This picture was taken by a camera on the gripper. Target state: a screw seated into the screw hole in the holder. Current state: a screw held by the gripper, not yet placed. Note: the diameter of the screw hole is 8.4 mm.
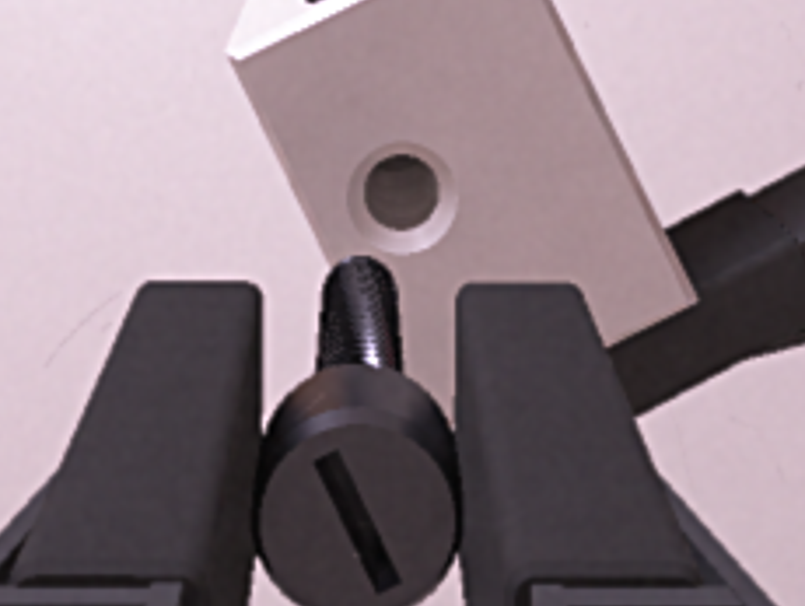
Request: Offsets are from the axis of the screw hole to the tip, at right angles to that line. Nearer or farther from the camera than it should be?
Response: farther

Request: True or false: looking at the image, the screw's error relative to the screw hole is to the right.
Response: False

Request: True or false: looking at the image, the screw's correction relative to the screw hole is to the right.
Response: True
